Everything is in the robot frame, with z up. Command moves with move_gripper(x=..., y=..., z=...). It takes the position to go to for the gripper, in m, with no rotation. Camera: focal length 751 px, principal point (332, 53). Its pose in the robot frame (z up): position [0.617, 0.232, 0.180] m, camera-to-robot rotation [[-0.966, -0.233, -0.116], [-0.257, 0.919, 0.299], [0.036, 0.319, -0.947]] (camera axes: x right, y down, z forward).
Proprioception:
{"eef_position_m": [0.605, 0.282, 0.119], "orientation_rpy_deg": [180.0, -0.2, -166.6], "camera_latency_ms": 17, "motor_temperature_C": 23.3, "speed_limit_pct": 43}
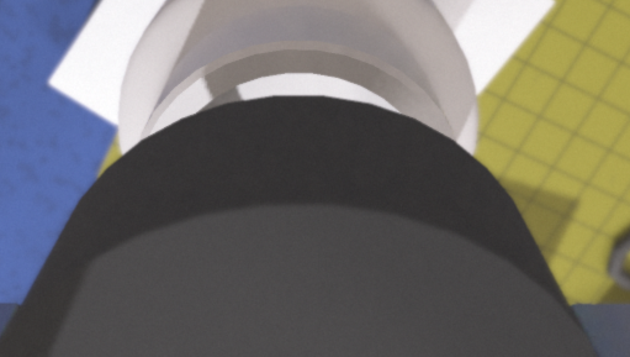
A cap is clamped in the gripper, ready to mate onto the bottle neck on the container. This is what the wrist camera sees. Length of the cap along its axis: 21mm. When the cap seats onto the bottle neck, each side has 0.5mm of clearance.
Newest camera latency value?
17 ms
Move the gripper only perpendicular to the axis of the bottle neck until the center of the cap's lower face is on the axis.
move_gripper(x=0.605, y=0.282, z=0.119)
